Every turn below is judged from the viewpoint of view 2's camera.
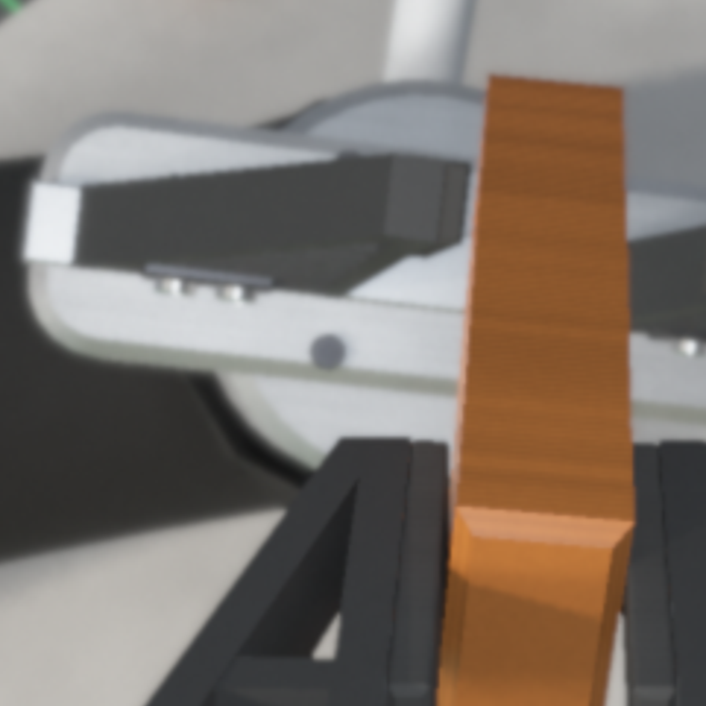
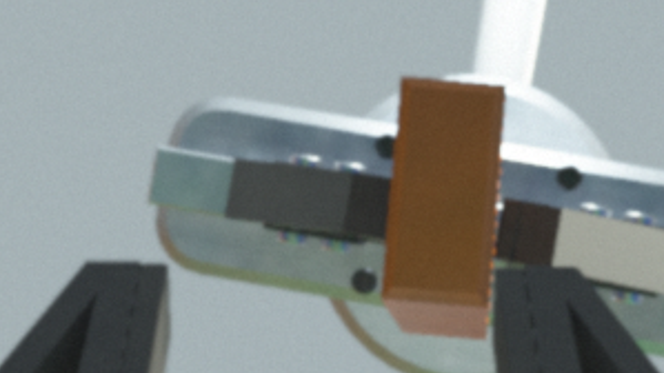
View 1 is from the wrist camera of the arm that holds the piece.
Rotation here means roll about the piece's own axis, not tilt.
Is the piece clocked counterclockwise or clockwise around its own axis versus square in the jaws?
Counterclockwise

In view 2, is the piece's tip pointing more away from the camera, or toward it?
Toward
